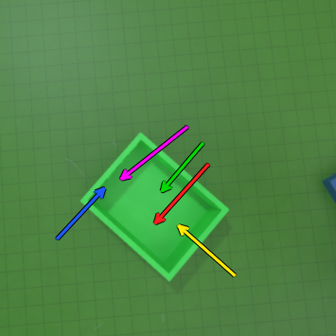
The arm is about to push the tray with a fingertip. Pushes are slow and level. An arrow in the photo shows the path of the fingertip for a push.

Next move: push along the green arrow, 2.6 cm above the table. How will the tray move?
It slides along with almost no turn.
